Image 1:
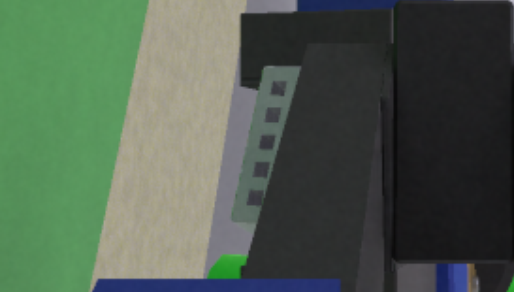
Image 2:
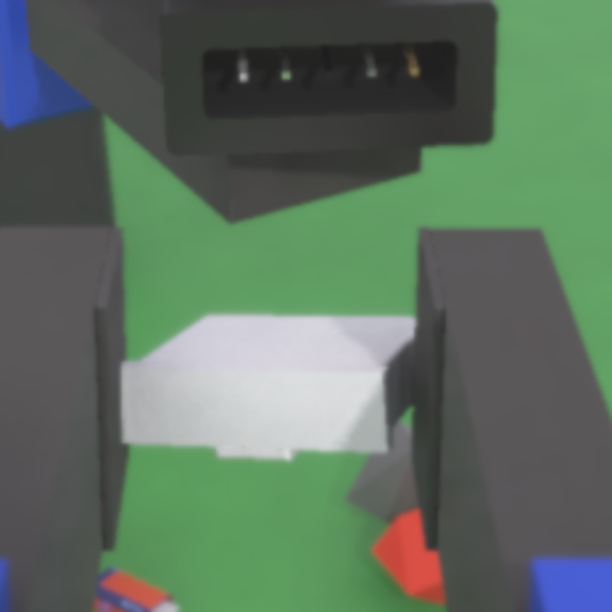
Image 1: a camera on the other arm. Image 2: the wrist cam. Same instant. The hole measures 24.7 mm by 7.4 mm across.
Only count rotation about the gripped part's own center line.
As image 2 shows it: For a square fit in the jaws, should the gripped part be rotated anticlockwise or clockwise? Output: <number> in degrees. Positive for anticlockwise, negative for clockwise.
-4
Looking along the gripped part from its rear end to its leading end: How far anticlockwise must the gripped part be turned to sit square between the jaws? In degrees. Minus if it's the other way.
-4
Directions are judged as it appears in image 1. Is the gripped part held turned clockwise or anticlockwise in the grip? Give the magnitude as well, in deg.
Clockwise, 4°
